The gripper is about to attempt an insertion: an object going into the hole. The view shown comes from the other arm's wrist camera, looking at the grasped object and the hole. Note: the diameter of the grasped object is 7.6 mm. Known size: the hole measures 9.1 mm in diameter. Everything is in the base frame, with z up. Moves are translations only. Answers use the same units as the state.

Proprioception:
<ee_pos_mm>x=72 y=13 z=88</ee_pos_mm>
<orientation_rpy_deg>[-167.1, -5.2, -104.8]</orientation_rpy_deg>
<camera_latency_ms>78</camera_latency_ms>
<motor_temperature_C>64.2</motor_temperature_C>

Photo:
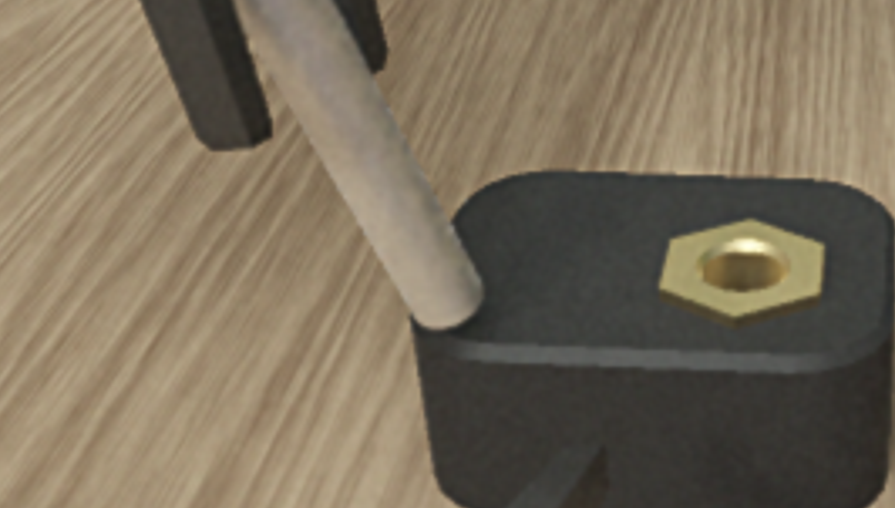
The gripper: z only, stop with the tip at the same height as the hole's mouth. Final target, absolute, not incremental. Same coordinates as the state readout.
x=72 y=13 z=85
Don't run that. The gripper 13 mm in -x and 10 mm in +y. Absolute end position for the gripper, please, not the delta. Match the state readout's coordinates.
x=59 y=23 z=88
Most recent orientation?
[-167.1, -5.2, -104.8]
